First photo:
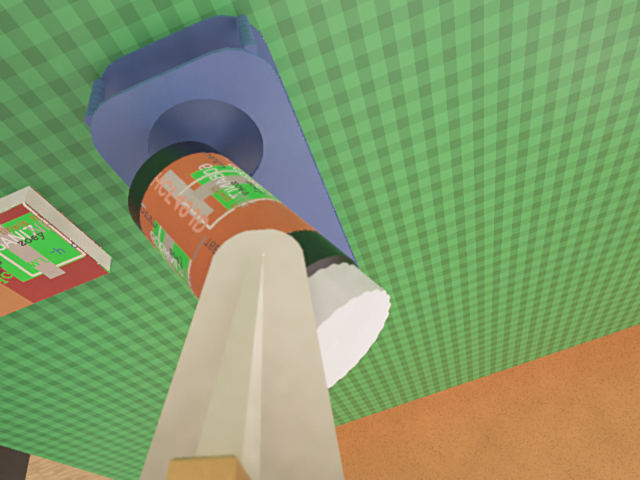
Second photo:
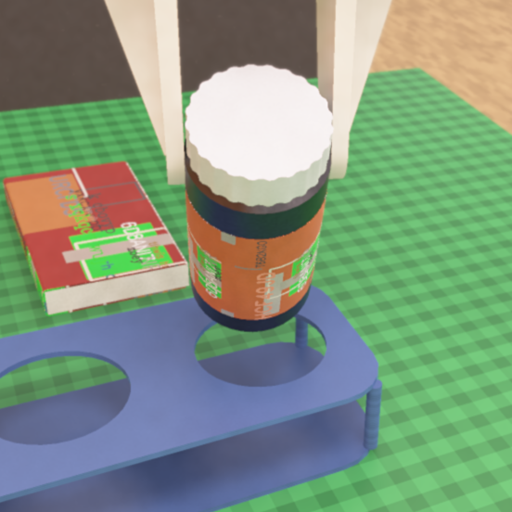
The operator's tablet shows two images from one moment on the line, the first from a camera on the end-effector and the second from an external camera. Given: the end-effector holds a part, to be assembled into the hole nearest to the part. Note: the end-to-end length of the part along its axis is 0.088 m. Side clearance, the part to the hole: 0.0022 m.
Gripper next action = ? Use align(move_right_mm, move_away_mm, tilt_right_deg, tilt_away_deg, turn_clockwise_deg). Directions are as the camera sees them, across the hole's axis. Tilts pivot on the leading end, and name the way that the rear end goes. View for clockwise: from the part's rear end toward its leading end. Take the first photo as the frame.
align(11.2, -4.5, -28, 6, 0)
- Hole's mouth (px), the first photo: (207, 150)
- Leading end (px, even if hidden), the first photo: (179, 189)
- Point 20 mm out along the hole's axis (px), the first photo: (210, 182)
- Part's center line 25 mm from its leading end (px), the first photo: (215, 224)
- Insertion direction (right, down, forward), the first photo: [-0.21, -0.73, 0.65]
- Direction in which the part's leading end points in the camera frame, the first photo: [-0.65, -0.55, 0.52]
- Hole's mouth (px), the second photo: (261, 345)
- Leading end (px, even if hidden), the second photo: (251, 281)
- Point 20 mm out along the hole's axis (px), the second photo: (260, 296)
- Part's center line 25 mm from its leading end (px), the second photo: (253, 243)
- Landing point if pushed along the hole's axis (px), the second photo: (252, 325)
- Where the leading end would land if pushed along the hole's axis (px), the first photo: (179, 160)
